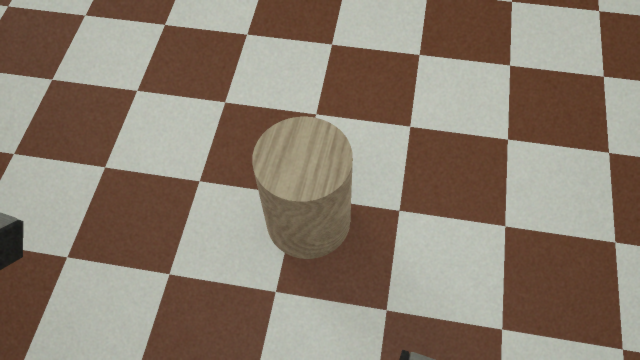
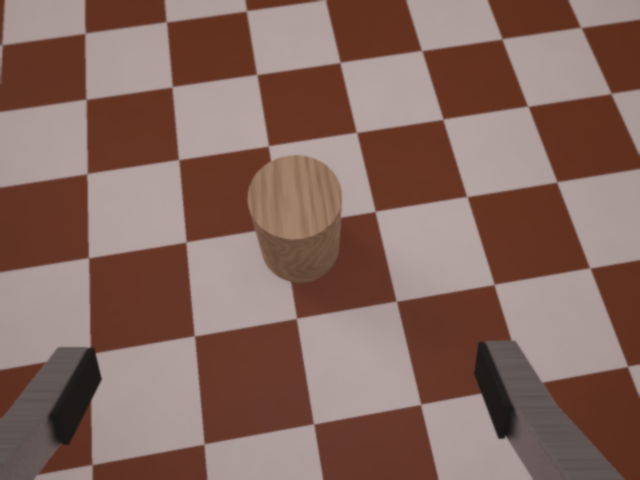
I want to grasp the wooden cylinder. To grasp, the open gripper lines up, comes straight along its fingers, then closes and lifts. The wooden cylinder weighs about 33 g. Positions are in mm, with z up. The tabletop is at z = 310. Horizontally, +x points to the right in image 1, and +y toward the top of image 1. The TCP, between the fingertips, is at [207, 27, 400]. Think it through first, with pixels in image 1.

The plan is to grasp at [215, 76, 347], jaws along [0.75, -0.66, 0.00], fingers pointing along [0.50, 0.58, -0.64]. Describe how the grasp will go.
Open fingertips: [168, 145] and [372, 310]
Their height above the table: 37 mm
Way in: clear.
Between the pads: nothing. They close 3 mm short of it.
Answer: The fingers miss it, and close on air.
